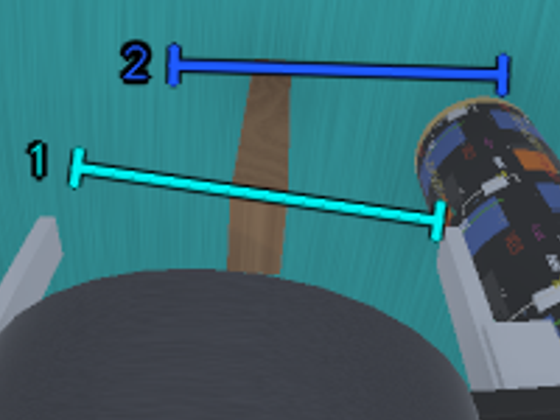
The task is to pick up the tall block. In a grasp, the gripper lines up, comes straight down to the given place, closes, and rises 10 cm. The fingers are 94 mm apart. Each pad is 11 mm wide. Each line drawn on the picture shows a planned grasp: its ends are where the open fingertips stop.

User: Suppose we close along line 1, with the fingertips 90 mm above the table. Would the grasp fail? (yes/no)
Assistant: no
